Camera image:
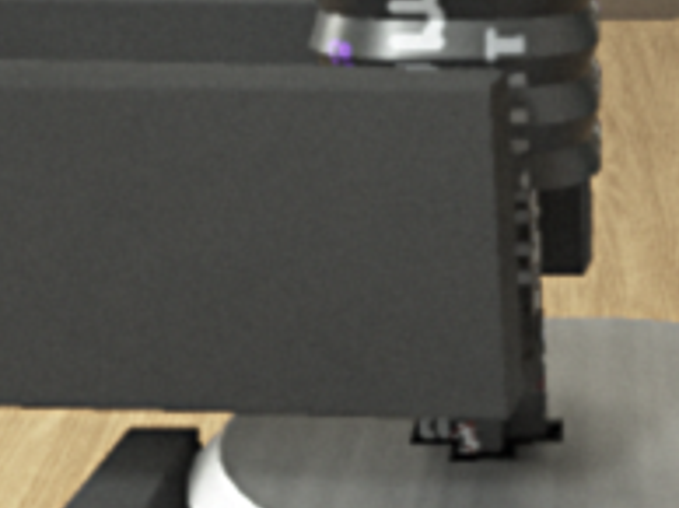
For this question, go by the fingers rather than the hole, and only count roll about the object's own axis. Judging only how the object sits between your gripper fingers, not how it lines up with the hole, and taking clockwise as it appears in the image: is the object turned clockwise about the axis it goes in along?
No
